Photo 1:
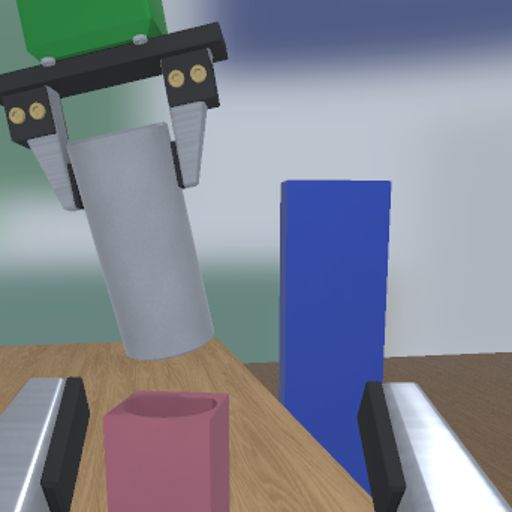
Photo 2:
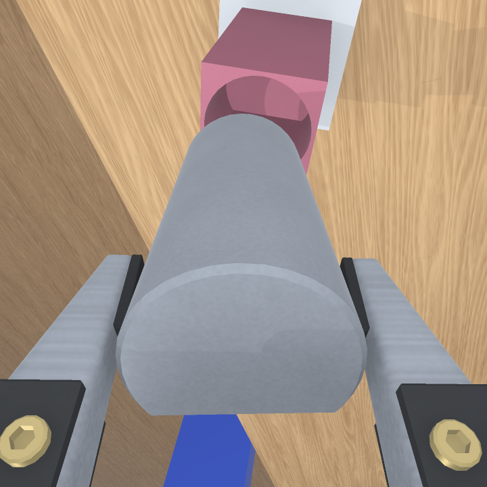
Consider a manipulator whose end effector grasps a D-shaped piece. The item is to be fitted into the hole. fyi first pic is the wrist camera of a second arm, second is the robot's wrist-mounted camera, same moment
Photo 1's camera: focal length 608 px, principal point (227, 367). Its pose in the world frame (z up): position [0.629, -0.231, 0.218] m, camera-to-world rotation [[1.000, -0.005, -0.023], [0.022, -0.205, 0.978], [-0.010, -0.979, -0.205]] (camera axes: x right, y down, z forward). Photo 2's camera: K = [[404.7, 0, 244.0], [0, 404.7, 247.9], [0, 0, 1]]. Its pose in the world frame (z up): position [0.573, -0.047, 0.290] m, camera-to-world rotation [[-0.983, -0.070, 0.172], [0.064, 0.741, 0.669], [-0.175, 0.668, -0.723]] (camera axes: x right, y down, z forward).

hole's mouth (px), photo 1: (169, 404)
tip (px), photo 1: (170, 343)
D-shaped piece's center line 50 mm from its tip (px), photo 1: (140, 226)
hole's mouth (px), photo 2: (256, 131)
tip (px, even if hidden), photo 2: (242, 172)
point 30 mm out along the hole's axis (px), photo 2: (242, 173)
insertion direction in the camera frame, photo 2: [0.17, -0.67, 0.72]
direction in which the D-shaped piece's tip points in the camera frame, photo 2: [0.00, -0.52, 0.86]
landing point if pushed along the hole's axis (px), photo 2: (254, 135)
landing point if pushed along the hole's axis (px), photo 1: (172, 403)

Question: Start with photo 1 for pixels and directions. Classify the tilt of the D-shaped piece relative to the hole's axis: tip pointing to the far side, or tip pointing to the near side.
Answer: far side

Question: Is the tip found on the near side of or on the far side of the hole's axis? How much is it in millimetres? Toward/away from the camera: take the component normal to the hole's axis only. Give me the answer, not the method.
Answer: far side, 1.5 mm

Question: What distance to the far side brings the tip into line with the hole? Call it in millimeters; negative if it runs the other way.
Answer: -1.5

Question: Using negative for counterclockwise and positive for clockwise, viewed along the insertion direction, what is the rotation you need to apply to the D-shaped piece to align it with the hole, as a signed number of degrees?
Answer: +7°

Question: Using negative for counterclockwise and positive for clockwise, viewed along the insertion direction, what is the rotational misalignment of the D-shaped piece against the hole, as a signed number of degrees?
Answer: -7°

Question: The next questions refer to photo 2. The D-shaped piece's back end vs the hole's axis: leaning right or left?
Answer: right
